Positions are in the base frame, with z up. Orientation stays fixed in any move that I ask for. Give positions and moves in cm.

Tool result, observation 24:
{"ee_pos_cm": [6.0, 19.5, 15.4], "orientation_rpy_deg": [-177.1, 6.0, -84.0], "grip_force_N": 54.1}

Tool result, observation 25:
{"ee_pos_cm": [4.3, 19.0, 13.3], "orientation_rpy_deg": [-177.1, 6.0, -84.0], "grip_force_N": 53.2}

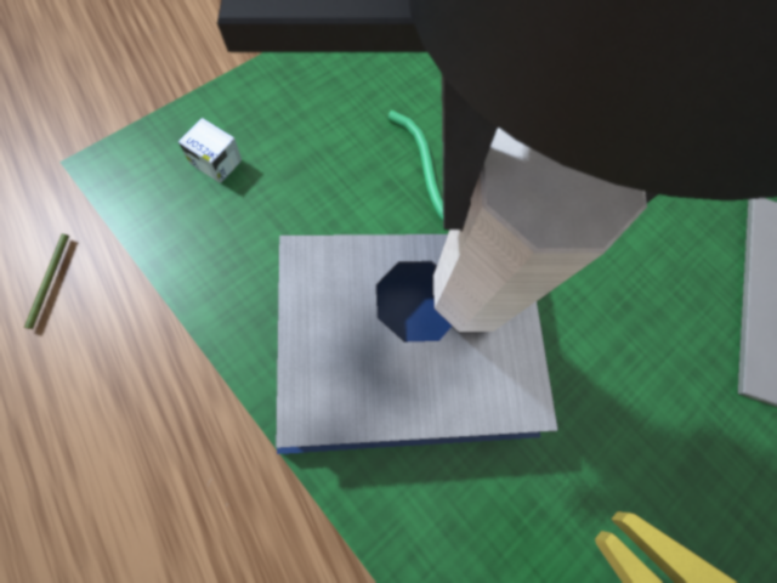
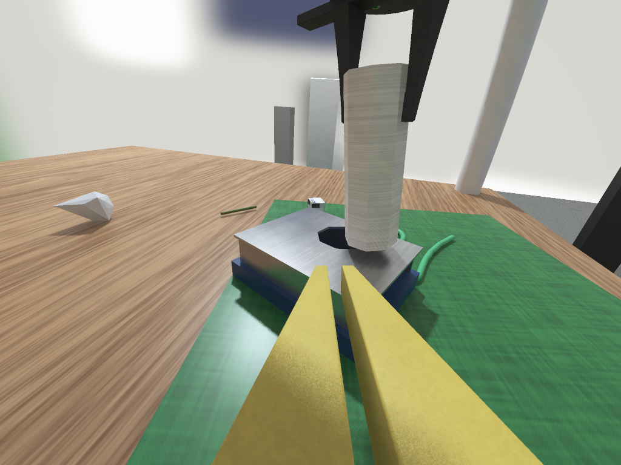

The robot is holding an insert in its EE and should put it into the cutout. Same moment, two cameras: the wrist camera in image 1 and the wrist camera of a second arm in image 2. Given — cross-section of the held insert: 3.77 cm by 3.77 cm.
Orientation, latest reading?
[-177.1, 6.0, -84.0]
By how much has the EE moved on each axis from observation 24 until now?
[-1.7, -0.5, -2.1]
